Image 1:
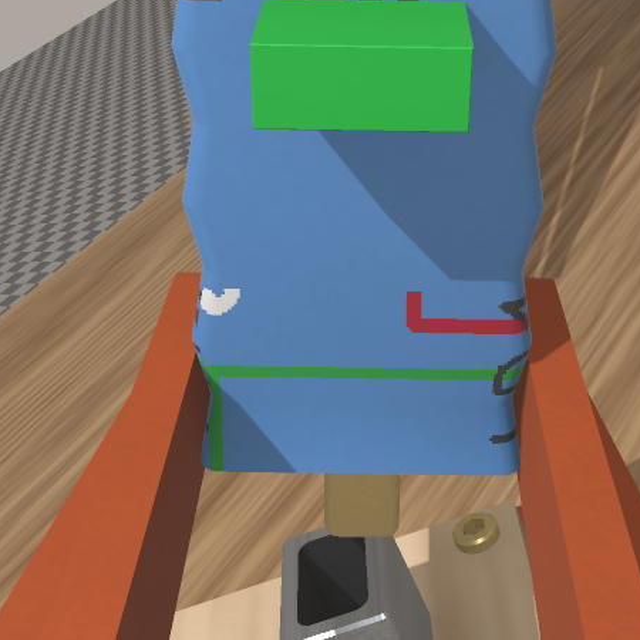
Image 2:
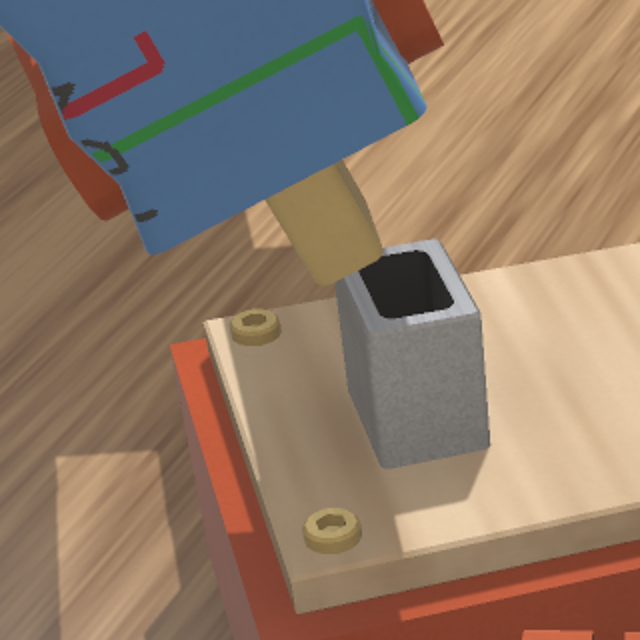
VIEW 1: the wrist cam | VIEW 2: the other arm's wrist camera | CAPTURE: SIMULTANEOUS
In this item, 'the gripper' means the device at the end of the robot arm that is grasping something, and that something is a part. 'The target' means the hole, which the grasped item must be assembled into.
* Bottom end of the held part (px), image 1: (362, 497)
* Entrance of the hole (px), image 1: (331, 574)
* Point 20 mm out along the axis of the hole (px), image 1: (259, 432)
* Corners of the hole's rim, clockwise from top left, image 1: (298, 545), (363, 523), (369, 606), (297, 629)
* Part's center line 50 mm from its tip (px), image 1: (366, 49)
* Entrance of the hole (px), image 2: (404, 283)
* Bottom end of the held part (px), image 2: (343, 244)
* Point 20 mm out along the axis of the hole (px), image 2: (386, 107)
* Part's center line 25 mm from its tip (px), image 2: (220, 36)
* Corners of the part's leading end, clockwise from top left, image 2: (303, 233), (365, 202), (385, 256), (320, 289)
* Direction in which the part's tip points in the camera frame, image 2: [0.37, 0.67, 0.65]
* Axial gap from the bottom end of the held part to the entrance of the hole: 6.8 mm
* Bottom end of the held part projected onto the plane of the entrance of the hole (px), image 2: (350, 303)
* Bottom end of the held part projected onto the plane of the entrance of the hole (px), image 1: (384, 544)

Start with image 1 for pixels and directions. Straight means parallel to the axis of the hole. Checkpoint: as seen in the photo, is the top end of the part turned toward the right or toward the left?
right

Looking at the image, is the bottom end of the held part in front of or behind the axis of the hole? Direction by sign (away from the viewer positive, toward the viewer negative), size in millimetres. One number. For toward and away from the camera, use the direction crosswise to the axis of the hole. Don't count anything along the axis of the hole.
+0.3

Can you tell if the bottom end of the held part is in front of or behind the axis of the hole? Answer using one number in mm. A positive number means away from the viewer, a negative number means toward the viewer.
+0.3

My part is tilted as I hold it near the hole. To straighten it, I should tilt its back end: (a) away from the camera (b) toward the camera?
a

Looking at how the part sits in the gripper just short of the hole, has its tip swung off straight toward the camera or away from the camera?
Its tip has swung 8.0° away from the camera.

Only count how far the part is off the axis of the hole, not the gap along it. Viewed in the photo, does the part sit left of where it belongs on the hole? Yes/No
No

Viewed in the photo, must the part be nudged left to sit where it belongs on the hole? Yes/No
Yes

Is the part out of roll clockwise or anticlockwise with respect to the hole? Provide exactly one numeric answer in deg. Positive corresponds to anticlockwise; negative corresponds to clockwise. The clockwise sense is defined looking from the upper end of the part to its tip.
-3.7

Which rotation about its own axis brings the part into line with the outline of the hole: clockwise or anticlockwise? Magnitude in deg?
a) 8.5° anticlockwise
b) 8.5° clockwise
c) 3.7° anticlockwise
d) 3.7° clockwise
c
